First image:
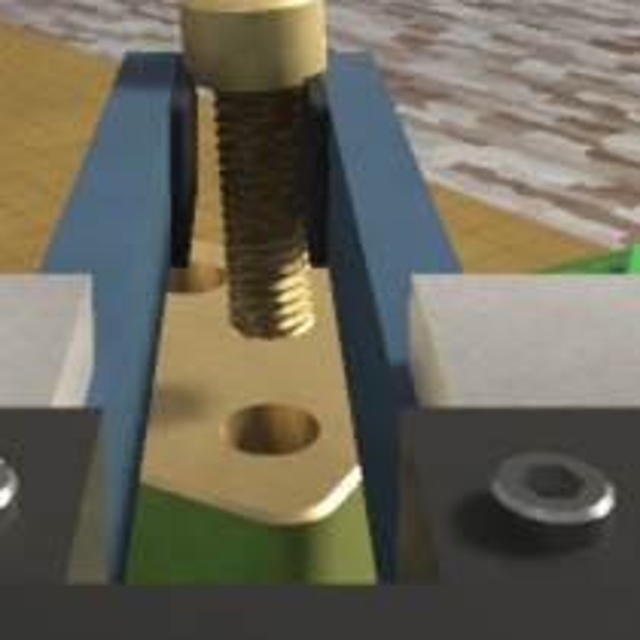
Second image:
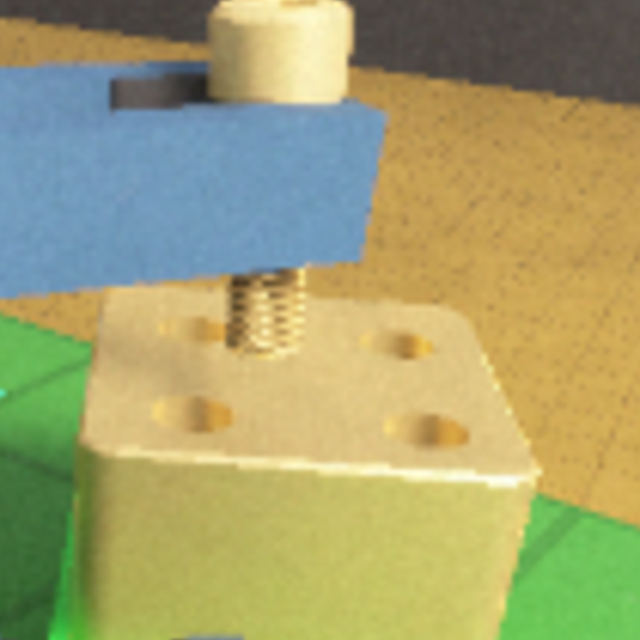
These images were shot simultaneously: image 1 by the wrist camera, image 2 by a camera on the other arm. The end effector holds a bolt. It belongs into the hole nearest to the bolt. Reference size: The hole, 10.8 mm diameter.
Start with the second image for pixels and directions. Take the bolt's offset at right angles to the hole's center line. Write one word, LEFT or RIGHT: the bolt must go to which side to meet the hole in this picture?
LEFT
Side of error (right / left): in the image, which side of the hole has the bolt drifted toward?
Right
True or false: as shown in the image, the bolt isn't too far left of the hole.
True
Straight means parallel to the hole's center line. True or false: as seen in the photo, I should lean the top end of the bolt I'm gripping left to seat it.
False
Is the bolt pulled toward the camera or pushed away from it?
pushed
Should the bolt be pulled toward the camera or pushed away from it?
pulled
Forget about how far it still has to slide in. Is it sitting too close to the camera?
No
